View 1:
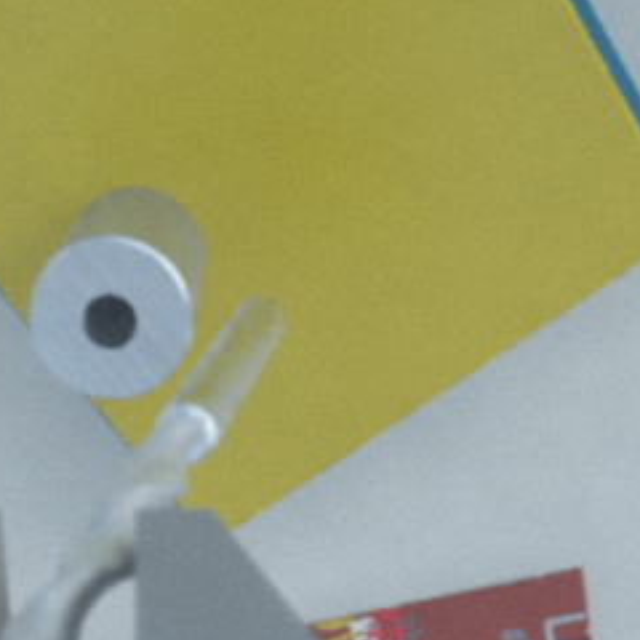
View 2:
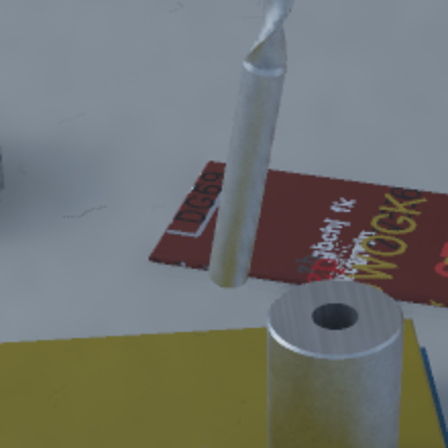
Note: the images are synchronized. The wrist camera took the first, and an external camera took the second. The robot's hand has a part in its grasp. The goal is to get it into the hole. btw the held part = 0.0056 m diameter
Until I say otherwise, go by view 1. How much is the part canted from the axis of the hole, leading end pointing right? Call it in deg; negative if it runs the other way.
10
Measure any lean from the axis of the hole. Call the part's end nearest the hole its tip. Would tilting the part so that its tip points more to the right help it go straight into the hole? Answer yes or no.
no
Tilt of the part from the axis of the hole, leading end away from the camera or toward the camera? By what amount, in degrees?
Toward, 3°
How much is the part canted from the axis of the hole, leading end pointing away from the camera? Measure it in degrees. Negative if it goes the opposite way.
-3
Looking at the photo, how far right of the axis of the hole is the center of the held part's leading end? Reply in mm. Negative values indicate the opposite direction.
17
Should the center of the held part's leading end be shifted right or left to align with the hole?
Left
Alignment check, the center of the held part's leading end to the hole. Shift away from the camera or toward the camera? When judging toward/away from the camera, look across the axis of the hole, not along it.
Away
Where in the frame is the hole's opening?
(110,322)
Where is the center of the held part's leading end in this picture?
(261,319)
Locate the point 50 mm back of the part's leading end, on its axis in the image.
(137,506)
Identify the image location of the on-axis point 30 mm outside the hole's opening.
(71,416)
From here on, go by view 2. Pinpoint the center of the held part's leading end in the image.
(227,278)
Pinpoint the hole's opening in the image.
(335,316)
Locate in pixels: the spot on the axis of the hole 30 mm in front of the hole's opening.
(338,120)
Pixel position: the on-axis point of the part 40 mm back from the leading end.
(270,31)
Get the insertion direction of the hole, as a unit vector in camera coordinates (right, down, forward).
[0.03, 0.77, 0.63]
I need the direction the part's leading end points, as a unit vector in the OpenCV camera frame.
[-0.12, 0.70, 0.70]
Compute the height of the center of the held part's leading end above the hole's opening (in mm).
1 mm
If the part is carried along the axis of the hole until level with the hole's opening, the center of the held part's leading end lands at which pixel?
(227,281)
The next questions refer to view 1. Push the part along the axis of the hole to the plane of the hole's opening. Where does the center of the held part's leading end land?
(261,318)
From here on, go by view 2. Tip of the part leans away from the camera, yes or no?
Yes
